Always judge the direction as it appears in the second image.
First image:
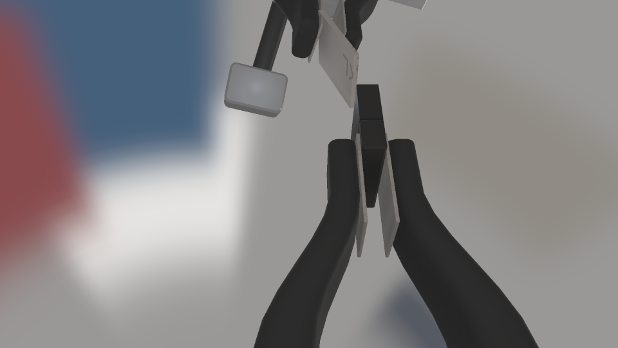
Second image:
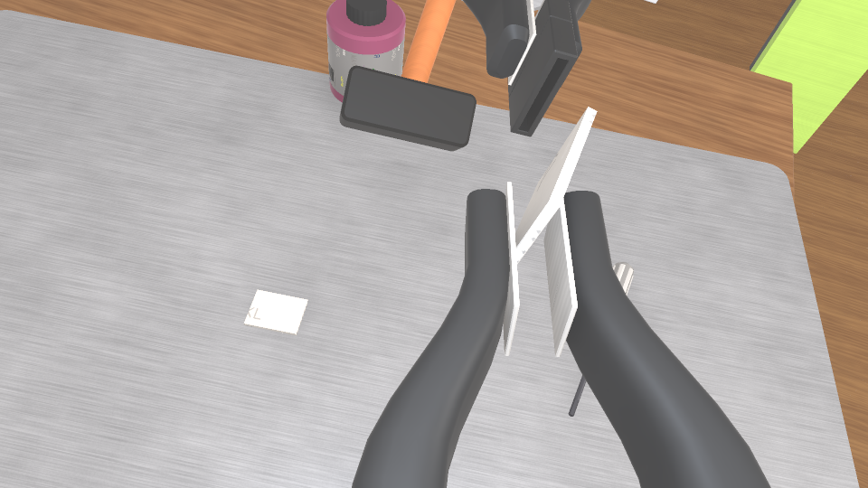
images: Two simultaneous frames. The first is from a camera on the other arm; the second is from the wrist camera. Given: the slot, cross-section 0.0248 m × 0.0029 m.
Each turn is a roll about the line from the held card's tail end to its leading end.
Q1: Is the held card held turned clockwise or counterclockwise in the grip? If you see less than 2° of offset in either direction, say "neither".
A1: clockwise
